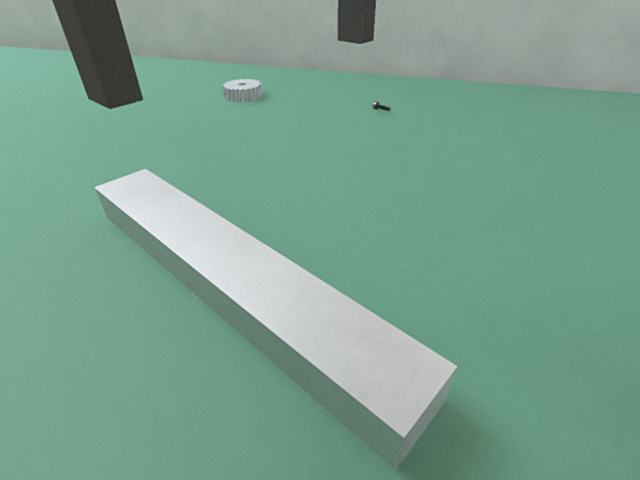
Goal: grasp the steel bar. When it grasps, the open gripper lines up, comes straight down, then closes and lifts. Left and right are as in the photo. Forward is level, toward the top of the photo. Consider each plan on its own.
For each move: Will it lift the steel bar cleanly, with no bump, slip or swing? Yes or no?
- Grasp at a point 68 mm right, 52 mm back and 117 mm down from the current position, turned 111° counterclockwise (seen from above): No
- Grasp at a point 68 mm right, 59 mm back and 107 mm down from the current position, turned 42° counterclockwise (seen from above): No
